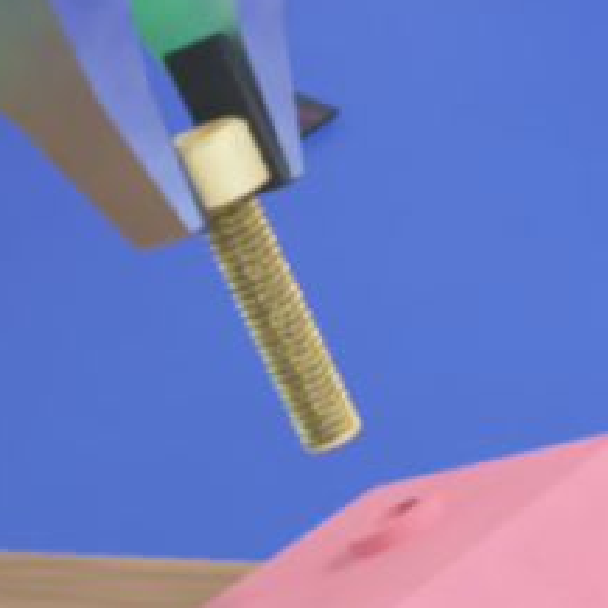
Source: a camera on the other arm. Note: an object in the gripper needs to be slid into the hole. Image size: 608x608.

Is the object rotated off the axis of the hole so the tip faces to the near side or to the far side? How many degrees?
11° to the far side

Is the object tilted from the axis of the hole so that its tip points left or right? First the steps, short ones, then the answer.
Tip at (333, 437)
50 mm back along its center line: (221, 198)
If it were straight, that would be at (197, 205)
The difference has a component of 24.0 px right
At about 5.56 px/mm, that's 24.0 / 5.56 = 4.3 mm
Its rear end leans asin(4.3 / 50) = 5° that way, so its tip points left
So: left

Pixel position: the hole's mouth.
(390, 514)

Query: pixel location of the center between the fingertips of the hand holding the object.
(222, 214)

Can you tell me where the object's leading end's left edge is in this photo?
(305, 450)

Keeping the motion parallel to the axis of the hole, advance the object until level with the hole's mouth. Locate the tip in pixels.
(380, 518)
